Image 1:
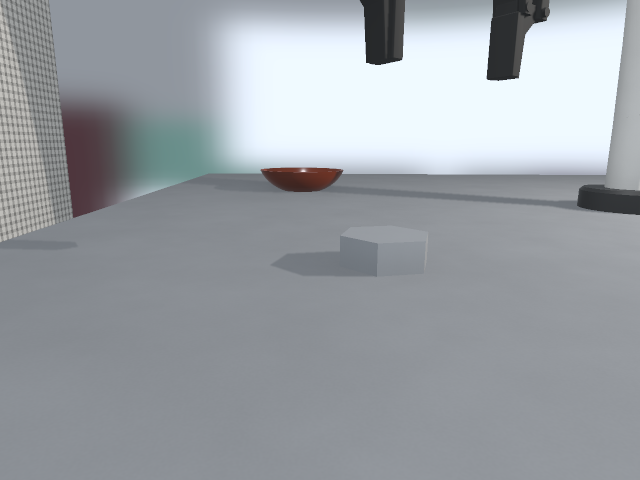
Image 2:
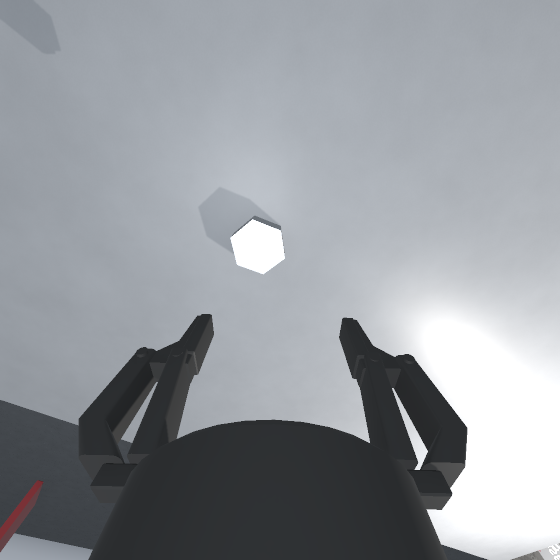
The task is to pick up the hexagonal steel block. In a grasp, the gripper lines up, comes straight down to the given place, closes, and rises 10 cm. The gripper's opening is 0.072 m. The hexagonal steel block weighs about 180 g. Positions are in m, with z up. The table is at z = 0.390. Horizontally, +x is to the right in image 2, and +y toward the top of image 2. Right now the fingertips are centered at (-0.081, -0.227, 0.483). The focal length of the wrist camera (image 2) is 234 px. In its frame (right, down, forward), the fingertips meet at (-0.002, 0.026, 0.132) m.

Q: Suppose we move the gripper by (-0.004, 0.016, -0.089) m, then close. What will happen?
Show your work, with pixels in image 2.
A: Open fingertips: (232, 247) and (314, 249)
Their height above the table: 0.004 m
Way in: clear.
The fingers overlap it by 0.012 m from their tips.
Width at the pads: 0.042 m
Once gripped, the pads press on it head-on.
Weight: about 180 g
Center of mass: (259, 245), 0.004 m horizontally from the middle of where it's gripped
The pads can hold that.
Answer: It's held firmly, and lifts cleanly.

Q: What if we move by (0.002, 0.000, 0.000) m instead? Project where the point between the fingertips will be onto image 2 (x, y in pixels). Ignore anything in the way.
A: (281, 325)

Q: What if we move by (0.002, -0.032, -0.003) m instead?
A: (280, 363)

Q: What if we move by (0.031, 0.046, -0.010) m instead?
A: (336, 243)

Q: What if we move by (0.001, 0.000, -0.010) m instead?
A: (278, 316)
